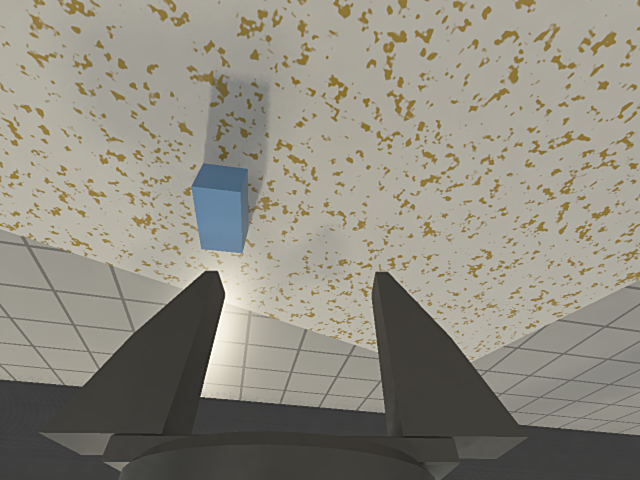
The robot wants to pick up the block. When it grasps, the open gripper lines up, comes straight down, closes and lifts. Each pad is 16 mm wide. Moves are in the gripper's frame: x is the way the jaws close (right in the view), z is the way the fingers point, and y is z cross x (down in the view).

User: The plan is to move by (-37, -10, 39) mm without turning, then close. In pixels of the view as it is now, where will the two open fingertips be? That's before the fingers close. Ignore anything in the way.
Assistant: (157, 202) and (287, 203)

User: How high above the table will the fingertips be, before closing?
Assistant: 16 mm

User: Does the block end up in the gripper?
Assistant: Yes

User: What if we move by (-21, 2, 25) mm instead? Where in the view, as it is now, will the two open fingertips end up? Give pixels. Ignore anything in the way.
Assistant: (190, 242) and (321, 242)

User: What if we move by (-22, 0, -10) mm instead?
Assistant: (159, 302) and (318, 302)

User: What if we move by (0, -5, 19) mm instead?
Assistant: (229, 239) and (369, 239)

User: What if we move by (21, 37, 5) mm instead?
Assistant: (281, 322) and (405, 322)

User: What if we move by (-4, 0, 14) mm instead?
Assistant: (219, 256) and (360, 257)

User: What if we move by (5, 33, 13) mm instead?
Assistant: (251, 302) and (372, 303)

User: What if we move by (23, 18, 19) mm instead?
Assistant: (285, 275) and (411, 276)

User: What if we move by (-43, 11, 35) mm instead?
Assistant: (156, 241) and (277, 241)
